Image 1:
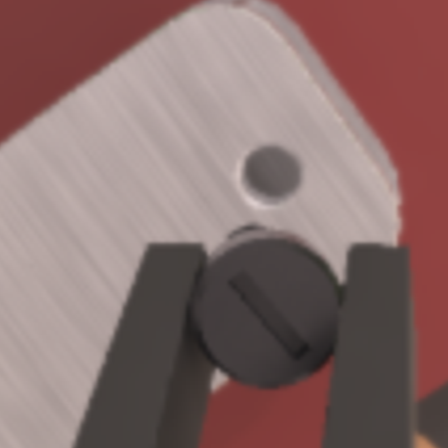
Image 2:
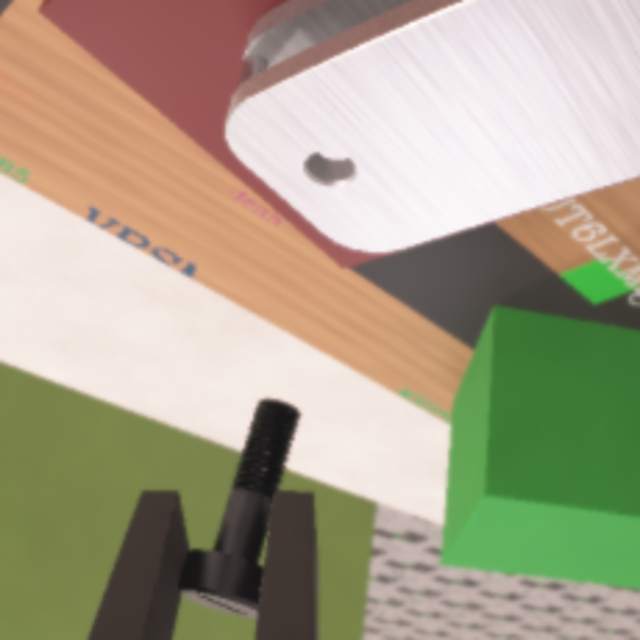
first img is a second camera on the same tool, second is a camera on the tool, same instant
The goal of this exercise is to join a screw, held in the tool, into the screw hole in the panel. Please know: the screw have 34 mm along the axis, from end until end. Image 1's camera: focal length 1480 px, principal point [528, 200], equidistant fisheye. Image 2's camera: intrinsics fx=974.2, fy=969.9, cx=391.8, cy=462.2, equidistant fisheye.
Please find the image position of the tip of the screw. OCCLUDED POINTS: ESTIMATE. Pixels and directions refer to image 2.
[279, 407]
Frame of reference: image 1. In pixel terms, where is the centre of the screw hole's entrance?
[270, 176]
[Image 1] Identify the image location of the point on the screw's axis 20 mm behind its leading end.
[261, 287]
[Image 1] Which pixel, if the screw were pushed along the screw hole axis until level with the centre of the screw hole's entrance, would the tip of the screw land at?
[284, 171]
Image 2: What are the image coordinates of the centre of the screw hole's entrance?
[330, 169]
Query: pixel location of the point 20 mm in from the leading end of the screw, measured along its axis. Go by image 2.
[246, 519]
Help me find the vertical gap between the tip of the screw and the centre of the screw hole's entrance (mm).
52.3
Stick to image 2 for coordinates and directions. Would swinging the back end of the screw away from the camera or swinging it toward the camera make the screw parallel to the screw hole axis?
Toward
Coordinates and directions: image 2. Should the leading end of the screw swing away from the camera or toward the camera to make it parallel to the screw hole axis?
Away
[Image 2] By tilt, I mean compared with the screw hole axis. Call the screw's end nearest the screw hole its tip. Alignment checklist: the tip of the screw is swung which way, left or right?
right
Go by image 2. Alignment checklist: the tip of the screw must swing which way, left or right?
left
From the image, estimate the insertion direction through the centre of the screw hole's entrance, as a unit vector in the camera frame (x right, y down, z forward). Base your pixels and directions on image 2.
[0.09, -0.91, 0.41]
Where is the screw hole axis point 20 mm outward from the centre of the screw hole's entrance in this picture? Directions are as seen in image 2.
[316, 250]
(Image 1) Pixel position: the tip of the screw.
[252, 256]
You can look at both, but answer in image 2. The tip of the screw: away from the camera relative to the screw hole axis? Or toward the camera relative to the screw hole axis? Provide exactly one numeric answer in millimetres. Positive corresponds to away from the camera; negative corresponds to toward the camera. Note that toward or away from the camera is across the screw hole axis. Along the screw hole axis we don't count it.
1.1
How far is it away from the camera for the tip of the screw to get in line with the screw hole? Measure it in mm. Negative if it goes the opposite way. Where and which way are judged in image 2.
-1.1
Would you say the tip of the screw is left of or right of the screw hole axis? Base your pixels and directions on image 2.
Left
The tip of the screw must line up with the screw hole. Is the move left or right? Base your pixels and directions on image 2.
Right
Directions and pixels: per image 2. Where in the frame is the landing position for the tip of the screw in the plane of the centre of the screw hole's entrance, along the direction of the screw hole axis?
[319, 170]
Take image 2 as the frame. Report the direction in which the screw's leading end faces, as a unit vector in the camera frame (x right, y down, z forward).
[0.23, -0.92, 0.33]
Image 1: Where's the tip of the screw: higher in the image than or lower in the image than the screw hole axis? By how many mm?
0.7 mm higher
